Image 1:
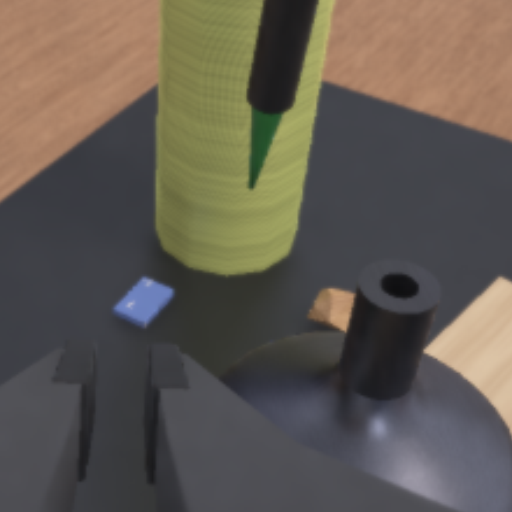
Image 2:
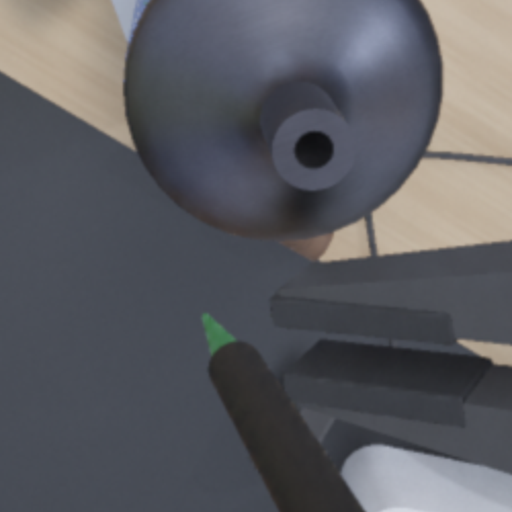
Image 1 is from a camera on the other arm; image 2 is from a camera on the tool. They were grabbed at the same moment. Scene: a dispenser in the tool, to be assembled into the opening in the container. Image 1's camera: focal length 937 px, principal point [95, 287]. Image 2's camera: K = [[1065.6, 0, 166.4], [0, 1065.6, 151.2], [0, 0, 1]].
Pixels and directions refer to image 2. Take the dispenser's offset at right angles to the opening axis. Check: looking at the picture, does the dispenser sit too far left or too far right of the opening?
Too far left
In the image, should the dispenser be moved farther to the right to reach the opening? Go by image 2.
Yes
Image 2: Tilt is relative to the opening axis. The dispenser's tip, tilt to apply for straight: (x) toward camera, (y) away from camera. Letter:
x
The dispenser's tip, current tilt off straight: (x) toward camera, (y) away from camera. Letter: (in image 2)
y
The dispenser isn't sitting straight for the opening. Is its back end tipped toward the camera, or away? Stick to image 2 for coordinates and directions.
Toward
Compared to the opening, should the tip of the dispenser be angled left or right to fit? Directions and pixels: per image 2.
Right.
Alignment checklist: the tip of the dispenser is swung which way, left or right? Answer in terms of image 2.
left
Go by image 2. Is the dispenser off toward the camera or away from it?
away
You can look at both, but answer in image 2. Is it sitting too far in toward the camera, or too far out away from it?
Too far out away from it
